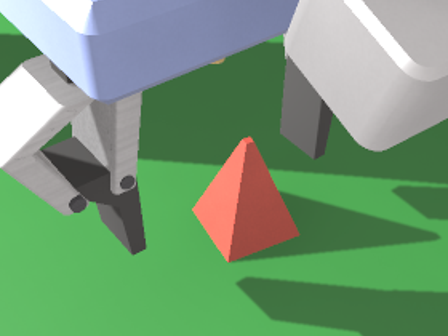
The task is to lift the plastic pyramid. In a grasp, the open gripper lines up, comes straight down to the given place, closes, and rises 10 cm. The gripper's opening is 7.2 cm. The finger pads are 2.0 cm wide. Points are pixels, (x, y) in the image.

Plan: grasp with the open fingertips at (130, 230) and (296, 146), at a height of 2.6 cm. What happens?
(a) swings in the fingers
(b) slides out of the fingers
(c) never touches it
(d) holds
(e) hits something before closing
d
